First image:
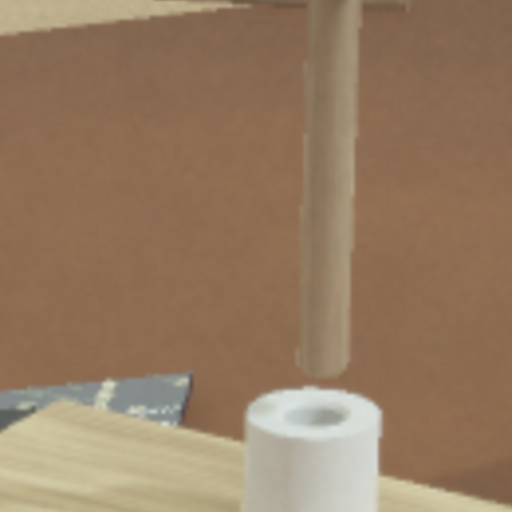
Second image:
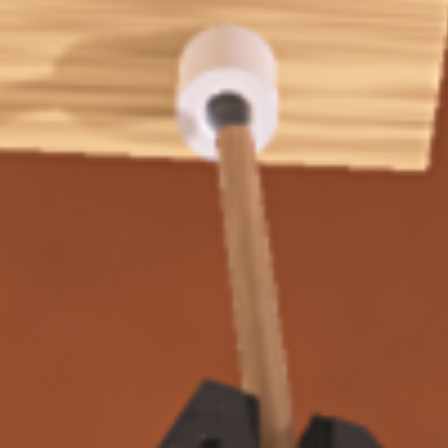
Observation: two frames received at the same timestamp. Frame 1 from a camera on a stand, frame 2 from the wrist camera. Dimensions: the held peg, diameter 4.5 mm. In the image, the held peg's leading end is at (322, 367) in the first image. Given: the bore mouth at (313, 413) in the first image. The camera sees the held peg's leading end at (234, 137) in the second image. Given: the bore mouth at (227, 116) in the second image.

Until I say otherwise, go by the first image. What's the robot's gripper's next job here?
Swing the held peg's rear end 11.5° further from the camera, pivoting on its leading end. Move the held peg 1 mm to the left and 1 mm further from the camera. Then slide it straight in.
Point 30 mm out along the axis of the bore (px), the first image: (328, 113)
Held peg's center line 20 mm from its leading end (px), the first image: (328, 185)
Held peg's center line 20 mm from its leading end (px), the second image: (248, 252)
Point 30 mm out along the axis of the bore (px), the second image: (226, 245)
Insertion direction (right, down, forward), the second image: [0.00, -0.60, 0.80]
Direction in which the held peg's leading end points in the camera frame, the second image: [-0.07, -0.74, 0.67]
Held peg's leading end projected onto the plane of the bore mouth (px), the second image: (234, 118)
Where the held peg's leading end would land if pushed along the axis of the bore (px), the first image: (320, 416)
